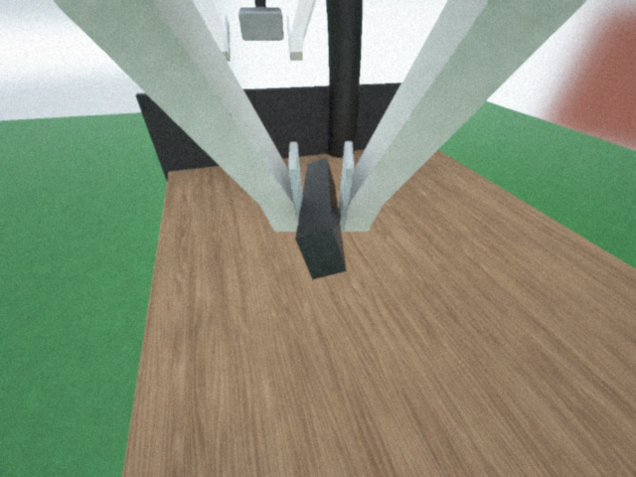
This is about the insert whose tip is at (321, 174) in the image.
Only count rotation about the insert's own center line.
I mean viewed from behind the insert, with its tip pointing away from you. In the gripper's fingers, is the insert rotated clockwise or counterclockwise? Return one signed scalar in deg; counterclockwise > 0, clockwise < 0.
+17

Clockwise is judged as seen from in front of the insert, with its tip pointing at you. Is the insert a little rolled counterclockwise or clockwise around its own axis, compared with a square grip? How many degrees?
17° clockwise
